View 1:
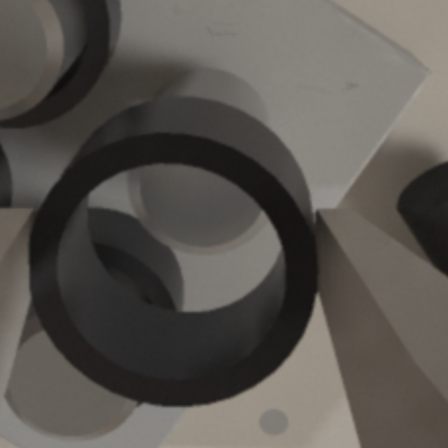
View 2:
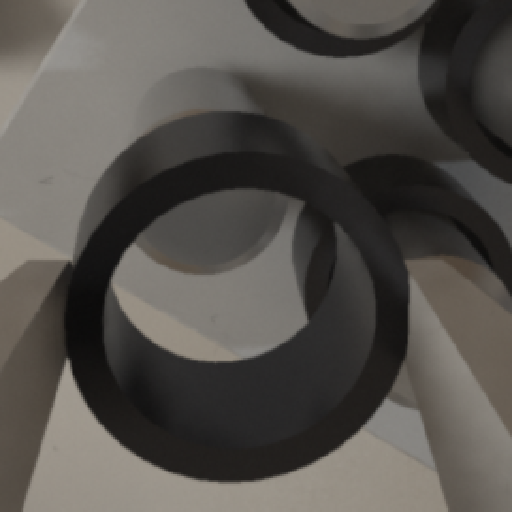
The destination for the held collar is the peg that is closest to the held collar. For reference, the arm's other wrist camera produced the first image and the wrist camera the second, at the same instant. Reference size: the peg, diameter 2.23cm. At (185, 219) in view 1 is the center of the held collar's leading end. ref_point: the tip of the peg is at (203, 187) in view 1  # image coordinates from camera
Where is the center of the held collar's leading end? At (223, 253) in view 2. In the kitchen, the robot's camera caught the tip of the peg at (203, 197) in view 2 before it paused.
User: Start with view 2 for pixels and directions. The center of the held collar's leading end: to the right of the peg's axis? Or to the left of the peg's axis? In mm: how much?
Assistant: right, 1.9 mm
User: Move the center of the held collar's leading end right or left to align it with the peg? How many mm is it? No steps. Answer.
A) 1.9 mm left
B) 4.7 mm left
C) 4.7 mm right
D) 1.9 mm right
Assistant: A
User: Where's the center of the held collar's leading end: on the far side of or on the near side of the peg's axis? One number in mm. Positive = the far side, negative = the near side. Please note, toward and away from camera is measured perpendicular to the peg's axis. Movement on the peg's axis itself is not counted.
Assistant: 1.2
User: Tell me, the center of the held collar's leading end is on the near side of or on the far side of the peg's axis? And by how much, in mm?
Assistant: far side, 1.2 mm
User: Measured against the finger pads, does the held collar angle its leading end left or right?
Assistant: left
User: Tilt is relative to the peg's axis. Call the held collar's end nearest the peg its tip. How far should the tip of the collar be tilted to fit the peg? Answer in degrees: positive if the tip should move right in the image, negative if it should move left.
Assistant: +3°
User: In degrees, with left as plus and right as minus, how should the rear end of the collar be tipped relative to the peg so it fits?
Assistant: +3°
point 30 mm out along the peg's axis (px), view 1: (197, 266)
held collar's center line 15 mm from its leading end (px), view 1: (172, 264)
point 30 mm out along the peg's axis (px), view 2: (208, 292)
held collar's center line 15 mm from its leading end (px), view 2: (238, 309)
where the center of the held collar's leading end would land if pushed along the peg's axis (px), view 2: (218, 205)
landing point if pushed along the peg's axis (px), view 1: (189, 180)
